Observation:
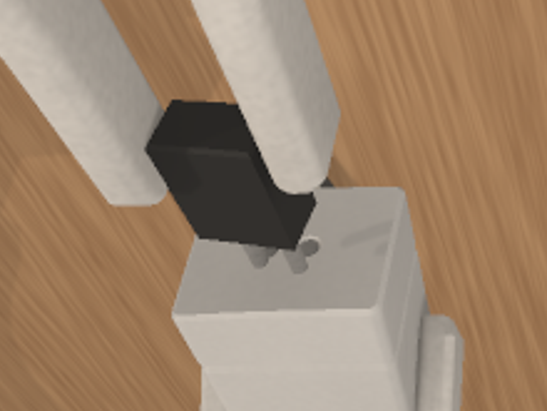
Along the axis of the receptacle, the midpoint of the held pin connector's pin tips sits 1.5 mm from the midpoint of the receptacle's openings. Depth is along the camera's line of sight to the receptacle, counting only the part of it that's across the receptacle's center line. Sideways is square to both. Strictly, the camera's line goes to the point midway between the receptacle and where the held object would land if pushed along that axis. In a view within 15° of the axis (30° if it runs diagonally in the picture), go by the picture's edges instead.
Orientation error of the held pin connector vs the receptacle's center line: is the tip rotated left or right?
Right

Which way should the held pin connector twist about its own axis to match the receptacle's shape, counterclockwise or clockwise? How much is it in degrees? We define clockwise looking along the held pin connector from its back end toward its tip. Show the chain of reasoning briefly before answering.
Across its tip, its midline runs from [253, 260] to [307, 268]
Matched to the receptacle, that would run from [251, 265] to [308, 263]
So it's rolled about 12° clockwise
So: Counterclockwise, 12 deg

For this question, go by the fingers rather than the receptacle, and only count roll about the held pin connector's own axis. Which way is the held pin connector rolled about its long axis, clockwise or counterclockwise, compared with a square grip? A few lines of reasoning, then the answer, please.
Across its tip, its midline runs from [253, 260] to [307, 268]
Square in the fingers, that would run from [251, 265] to [308, 263]
So it's rolled about 12° clockwise
So: Clockwise

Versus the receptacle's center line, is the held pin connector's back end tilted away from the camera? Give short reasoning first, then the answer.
If it were straight, the held pin connector would be seen about 43° from end-on
It's seen about 36° from end-on
Its back end leans 43 - 36 = 7° towards the camera, so its tip points away from the camera
So: No

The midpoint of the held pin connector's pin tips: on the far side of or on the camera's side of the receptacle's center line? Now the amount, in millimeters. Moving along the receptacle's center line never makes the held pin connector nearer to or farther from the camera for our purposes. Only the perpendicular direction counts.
Camera's side, 2.9 mm

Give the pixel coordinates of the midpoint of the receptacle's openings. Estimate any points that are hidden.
[287, 247]

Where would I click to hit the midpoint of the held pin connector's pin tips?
[279, 264]

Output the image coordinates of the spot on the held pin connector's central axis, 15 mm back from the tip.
[224, 155]

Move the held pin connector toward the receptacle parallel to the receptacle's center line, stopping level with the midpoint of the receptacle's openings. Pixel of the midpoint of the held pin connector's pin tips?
[284, 275]

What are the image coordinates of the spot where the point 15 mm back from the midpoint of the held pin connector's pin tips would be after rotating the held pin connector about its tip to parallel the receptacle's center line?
[229, 135]
